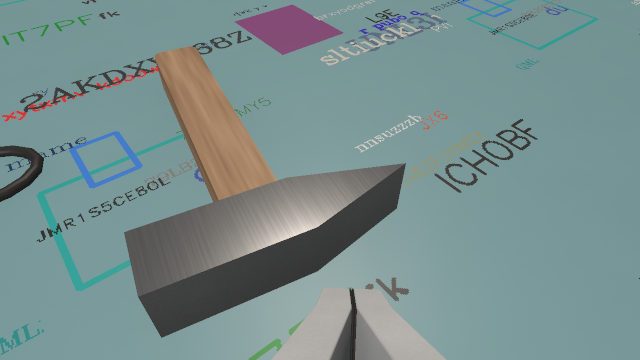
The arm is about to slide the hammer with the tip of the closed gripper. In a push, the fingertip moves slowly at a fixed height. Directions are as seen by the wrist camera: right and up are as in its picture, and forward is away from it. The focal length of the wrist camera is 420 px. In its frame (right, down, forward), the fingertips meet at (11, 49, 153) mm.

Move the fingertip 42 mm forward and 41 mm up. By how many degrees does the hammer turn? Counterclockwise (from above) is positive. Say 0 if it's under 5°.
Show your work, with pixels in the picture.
The push goes from (350, 314) to (344, 196).
In the picture, it goes mostly up.
The center of mass is at (254, 228). Projected to the push's height, it's at (256, 238).
The push's line passes right of the center of mass.
Pushing up, right of the center of mass, turns it counterclockwise.
Answer: 25

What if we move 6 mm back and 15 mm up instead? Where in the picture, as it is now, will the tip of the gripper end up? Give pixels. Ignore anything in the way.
(351, 277)

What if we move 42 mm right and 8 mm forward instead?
(457, 307)

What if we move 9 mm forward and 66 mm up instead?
(348, 135)

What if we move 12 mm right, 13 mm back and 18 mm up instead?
(387, 271)

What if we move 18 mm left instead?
(301, 314)
